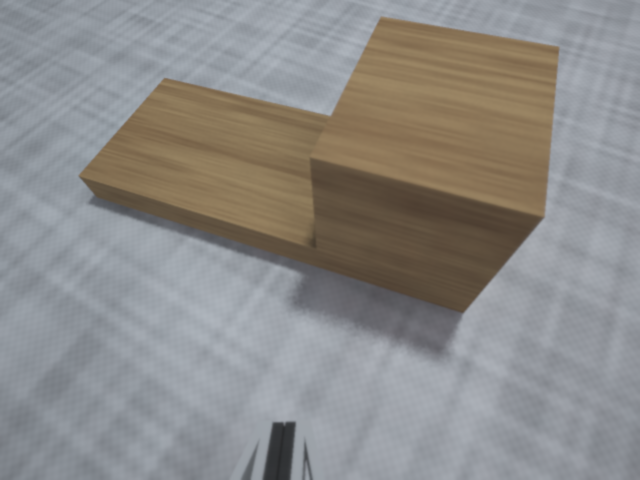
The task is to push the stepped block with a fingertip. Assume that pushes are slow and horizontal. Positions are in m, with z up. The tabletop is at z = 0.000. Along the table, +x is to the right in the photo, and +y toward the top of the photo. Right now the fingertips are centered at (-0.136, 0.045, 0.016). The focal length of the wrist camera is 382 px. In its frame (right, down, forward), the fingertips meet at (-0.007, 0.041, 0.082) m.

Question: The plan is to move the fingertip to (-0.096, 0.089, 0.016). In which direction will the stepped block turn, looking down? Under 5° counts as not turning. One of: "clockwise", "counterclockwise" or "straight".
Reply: counterclockwise
